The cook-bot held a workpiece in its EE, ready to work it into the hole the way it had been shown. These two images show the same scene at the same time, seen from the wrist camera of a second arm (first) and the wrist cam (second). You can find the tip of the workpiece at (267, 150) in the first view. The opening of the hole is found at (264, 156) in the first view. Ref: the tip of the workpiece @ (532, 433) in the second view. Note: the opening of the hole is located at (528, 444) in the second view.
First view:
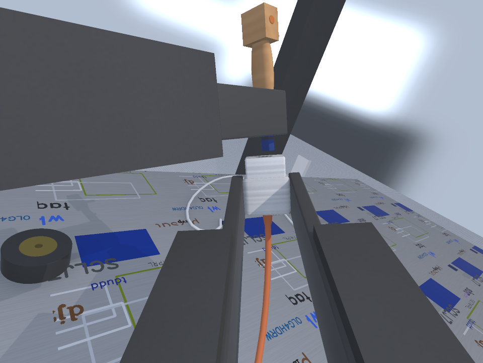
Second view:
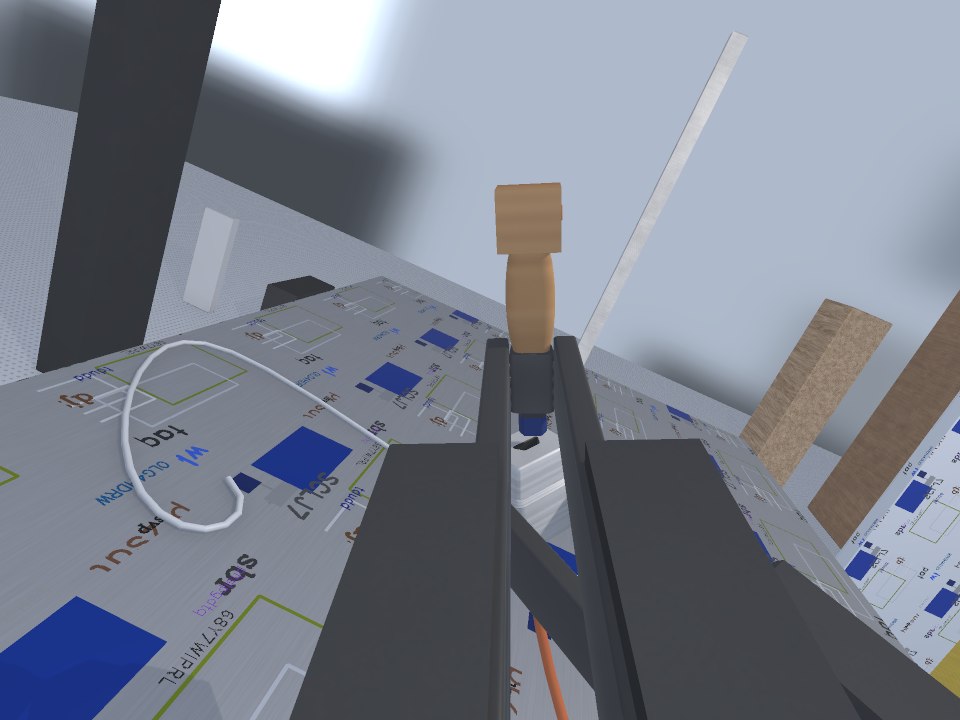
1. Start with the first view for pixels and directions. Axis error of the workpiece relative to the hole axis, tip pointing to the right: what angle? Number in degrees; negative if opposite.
0
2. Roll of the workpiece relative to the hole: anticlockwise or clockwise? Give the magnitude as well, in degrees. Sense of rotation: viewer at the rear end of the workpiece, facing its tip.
clockwise, 42°
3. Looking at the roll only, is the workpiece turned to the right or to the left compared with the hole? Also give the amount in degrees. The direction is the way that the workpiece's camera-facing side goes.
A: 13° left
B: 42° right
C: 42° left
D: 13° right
C
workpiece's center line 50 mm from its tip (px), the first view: (259, 23)
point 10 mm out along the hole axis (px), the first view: (263, 132)
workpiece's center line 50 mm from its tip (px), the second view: (528, 211)
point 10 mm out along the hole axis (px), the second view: (527, 406)
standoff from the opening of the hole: 2.4 mm
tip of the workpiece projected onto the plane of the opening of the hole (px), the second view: (532, 442)
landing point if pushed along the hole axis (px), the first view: (267, 156)
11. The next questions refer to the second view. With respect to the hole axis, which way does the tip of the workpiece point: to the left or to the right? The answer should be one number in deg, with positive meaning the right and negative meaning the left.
1
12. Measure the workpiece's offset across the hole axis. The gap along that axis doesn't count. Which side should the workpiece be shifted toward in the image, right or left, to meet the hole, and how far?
Left, 1.1 mm
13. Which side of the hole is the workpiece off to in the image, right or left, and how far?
Right, 1.1 mm
